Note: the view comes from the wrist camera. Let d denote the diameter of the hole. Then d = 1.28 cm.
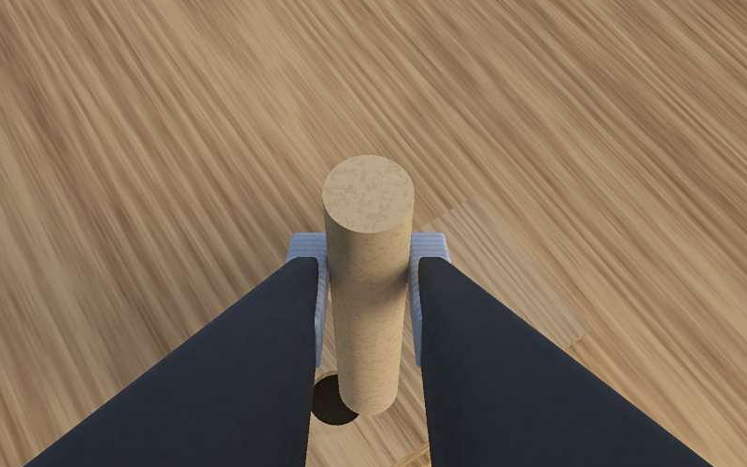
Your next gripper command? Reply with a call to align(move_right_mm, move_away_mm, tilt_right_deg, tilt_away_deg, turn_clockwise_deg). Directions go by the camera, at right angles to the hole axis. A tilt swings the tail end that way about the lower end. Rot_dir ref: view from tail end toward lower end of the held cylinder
align(-6.9, 1.5, 1, 1, 0)

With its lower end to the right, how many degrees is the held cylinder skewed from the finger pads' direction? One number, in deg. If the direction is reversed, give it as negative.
0

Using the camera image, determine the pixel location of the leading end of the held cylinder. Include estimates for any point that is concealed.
[368, 386]

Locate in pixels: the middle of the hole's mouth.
[336, 397]

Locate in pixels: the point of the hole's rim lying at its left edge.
[308, 397]

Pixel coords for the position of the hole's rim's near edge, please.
[336, 425]

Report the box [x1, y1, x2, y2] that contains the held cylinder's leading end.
[339, 358, 397, 415]

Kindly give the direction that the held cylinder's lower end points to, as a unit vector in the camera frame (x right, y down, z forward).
[0.00, 0.53, 0.85]

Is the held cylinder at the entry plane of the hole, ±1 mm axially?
no

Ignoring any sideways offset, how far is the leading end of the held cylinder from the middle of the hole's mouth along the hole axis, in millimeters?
11.3 mm

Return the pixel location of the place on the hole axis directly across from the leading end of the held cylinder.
[336, 379]

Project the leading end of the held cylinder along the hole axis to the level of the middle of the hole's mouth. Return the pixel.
[367, 404]

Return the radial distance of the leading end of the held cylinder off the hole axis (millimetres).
7.0 mm

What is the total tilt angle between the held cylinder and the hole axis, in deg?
2°
